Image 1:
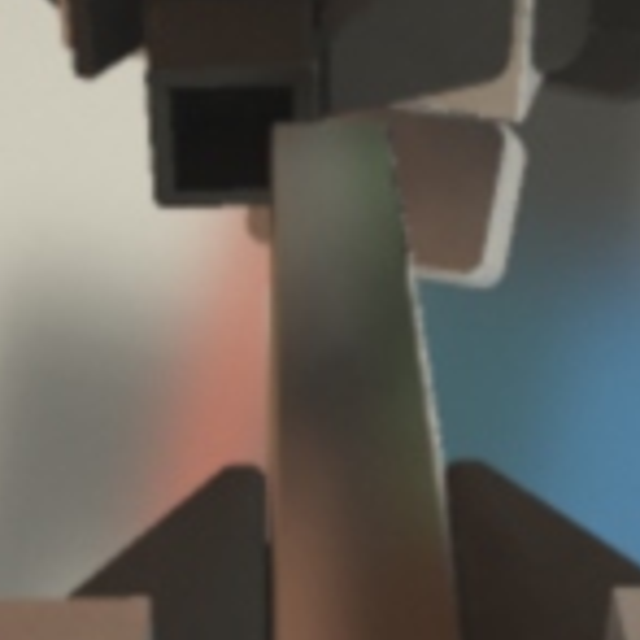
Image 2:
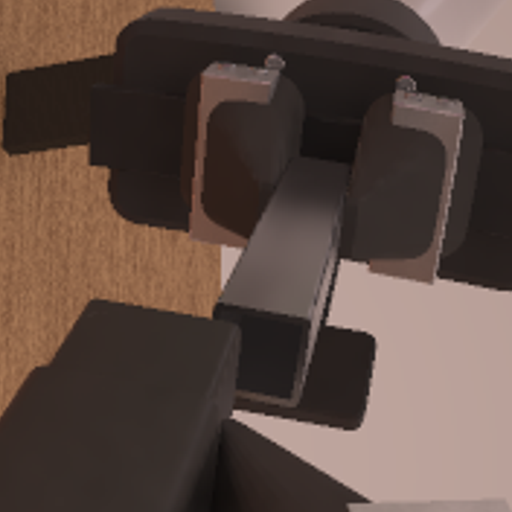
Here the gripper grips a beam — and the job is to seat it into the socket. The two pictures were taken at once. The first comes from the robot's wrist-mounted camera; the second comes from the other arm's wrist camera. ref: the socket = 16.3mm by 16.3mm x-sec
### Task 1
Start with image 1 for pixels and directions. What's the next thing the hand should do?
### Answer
Tilt the beam's rear end 8° further from the camera, pivoting on its leading end. Move the beam 12 mm to the left and 1 mm further from the camera. Then push it straight in.
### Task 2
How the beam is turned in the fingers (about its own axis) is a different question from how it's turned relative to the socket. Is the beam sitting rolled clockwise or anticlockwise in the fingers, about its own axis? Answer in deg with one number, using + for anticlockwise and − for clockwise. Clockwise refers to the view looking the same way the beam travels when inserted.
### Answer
0
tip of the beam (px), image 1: (330, 177)
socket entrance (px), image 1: (233, 139)
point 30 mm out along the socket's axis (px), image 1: (230, 269)
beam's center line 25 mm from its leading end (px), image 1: (336, 266)
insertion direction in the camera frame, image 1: [-0.01, -0.71, 0.70]
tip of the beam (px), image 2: (256, 355)
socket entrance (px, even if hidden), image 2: (159, 375)
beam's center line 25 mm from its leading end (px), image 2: (277, 299)
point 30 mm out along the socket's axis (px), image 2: (203, 281)
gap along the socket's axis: 11 mm
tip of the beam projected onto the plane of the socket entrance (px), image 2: (243, 395)
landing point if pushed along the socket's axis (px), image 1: (327, 132)
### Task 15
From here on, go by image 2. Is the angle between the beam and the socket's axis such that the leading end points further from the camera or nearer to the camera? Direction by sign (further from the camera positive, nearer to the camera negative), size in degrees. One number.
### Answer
-8
